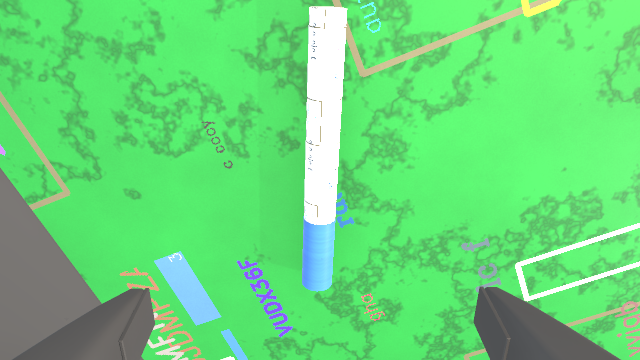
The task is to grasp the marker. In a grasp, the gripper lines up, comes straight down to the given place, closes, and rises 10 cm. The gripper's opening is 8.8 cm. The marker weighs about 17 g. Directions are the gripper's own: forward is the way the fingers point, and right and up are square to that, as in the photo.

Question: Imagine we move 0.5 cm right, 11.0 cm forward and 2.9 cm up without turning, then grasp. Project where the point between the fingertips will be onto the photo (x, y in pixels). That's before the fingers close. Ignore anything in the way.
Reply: (325, 96)

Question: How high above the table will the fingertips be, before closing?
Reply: 0.6 cm

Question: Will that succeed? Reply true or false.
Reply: true

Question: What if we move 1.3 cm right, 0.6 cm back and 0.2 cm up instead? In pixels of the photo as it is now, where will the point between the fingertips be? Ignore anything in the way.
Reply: (363, 314)

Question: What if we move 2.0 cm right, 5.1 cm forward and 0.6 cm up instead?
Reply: (368, 198)

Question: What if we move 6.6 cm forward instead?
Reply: (314, 196)
